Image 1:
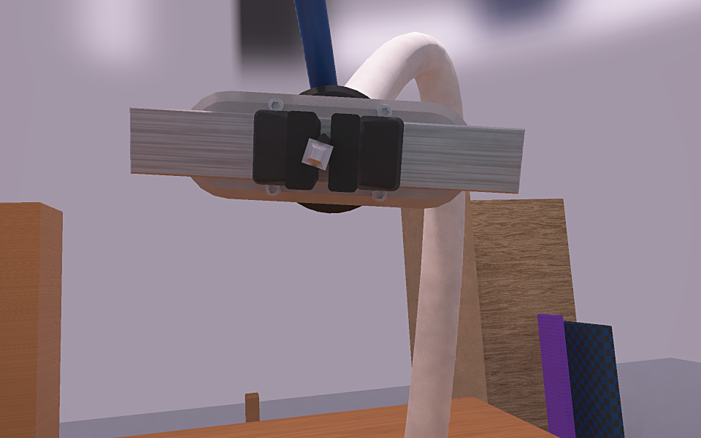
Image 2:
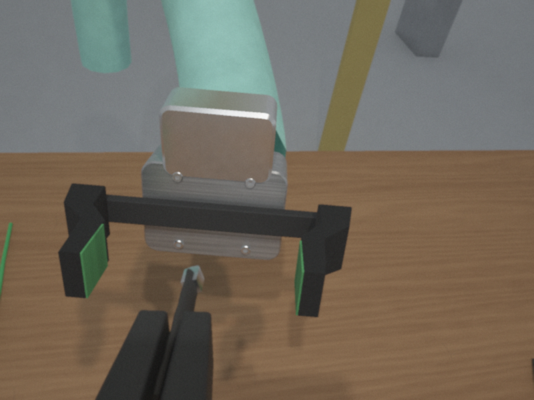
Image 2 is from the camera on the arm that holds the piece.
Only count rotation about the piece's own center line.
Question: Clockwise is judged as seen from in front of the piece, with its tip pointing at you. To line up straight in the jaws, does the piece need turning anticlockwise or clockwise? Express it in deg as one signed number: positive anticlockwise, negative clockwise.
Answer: +16

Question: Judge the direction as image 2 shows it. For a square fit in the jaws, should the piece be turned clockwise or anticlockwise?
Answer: clockwise
